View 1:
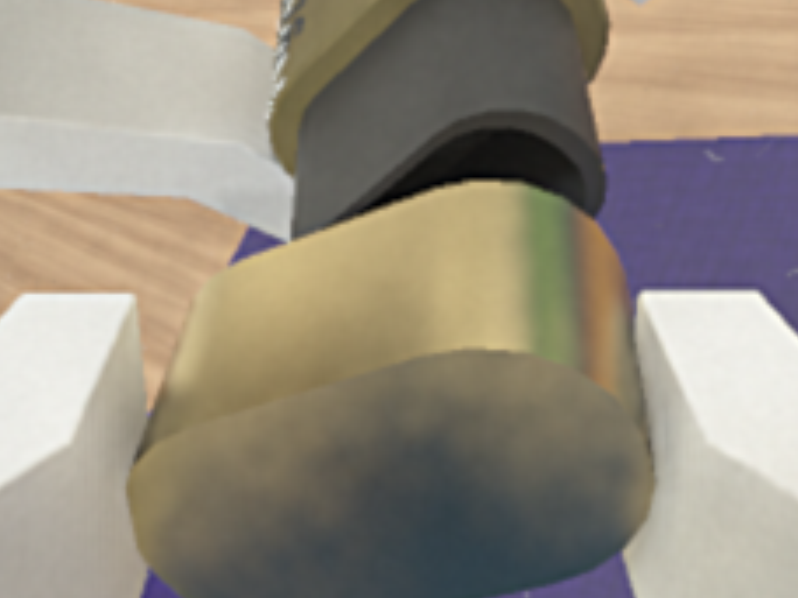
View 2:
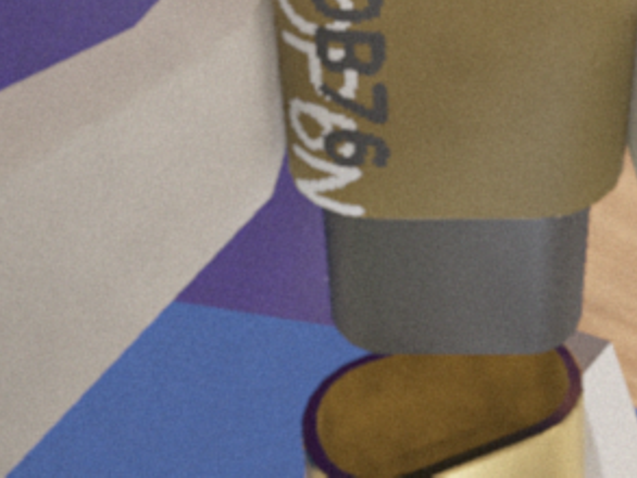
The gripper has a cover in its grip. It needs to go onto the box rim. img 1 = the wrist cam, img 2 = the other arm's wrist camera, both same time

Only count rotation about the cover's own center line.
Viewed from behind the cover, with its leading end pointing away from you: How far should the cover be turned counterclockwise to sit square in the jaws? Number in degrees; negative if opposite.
-25
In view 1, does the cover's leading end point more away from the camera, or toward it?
Away
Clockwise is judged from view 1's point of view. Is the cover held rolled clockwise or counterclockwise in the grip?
Counterclockwise
